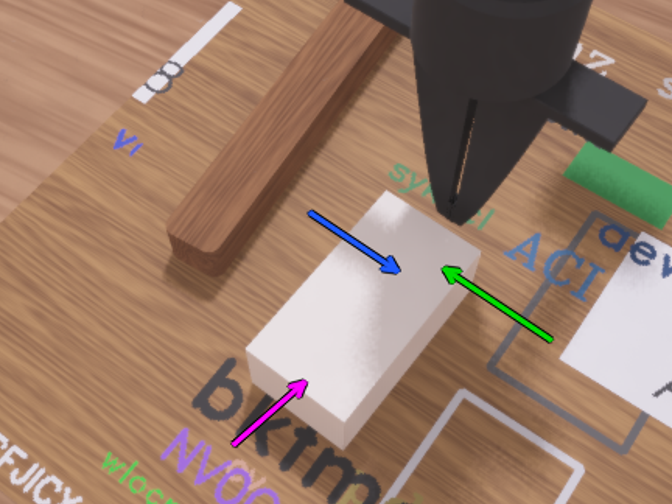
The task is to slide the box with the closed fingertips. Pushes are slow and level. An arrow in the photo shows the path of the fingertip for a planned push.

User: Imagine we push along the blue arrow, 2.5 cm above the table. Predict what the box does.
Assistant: It slides, and turns clockwise by about 30° (seen from above).
